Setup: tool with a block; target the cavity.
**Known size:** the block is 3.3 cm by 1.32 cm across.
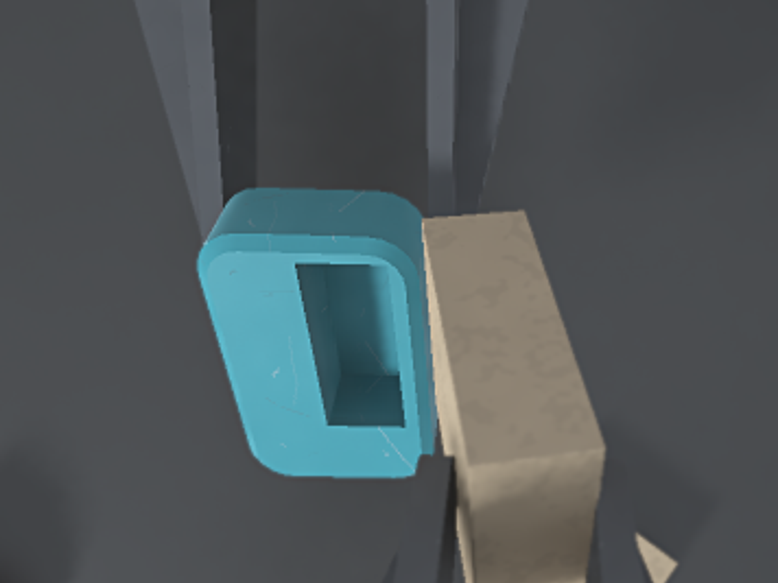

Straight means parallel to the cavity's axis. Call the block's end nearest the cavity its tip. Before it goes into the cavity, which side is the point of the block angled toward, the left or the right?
It's angled toward the left.
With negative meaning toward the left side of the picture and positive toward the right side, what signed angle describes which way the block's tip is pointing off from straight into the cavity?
-12°
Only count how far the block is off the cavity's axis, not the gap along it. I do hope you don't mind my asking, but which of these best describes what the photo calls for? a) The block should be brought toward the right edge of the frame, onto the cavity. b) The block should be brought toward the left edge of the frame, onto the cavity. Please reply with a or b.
b
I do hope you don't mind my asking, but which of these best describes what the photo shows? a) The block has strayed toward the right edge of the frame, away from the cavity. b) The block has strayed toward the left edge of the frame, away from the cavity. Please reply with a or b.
a
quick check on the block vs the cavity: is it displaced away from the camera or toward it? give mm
toward the camera, 19.7 mm
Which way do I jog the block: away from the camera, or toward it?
away
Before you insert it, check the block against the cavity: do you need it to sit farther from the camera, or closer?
Farther
